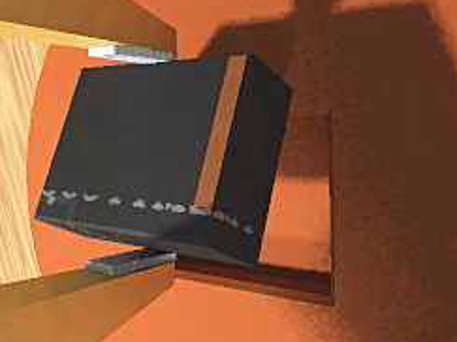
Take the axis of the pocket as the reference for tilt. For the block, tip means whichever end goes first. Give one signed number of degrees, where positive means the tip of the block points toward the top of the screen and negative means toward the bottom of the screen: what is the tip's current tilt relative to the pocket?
-21.3
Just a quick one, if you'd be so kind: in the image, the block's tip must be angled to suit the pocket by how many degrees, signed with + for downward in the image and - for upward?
-21.3°
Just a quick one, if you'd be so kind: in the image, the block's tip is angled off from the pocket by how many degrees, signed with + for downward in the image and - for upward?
+21.3°
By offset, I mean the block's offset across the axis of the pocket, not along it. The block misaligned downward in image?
No
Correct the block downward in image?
Yes
